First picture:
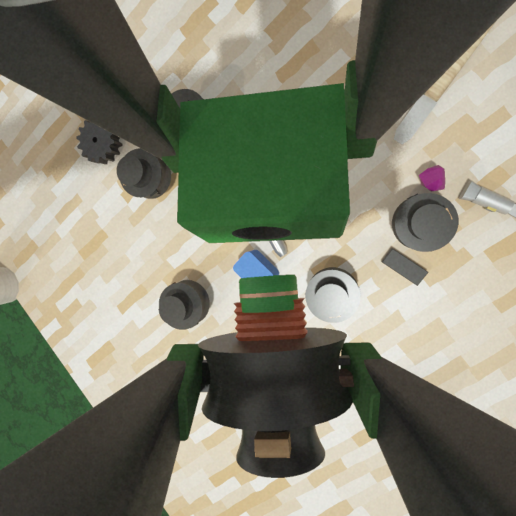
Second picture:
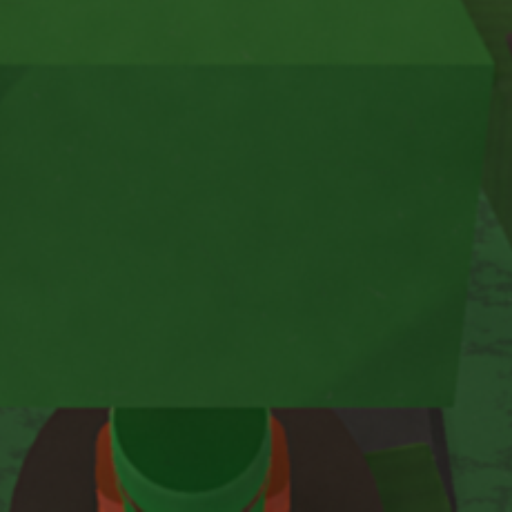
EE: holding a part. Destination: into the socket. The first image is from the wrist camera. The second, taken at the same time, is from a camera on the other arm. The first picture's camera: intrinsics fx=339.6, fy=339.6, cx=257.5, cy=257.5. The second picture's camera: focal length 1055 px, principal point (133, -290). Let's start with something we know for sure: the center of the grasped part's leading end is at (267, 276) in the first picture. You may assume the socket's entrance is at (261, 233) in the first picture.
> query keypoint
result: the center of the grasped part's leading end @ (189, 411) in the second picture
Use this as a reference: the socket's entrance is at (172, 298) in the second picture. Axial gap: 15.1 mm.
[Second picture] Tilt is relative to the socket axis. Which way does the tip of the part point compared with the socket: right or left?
Left
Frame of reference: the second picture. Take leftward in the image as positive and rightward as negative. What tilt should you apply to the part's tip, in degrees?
-3°
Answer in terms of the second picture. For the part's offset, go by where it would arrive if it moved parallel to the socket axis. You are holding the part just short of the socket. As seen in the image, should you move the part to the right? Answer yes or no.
No
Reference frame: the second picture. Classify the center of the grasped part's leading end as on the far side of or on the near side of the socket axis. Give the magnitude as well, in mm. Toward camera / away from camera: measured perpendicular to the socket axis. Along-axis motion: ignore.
2 mm to the near side
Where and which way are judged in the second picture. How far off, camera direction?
2 mm too close to the camera.
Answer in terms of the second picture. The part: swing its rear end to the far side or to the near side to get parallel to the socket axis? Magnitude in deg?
5° to the near side
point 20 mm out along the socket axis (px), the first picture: (262, 291)
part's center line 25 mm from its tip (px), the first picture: (273, 353)
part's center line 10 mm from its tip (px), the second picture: (192, 467)
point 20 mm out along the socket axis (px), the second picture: (170, 427)
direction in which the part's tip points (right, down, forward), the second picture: [-0.05, -0.93, -0.37]
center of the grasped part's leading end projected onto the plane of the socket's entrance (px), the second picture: (191, 312)
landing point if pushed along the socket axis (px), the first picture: (266, 232)
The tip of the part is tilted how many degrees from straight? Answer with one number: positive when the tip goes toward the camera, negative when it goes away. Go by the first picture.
+4°
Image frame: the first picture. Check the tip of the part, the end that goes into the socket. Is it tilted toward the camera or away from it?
Toward the camera
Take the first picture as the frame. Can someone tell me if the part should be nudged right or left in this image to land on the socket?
It should be nudged left.
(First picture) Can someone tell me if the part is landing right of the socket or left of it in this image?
It's landing right of it.
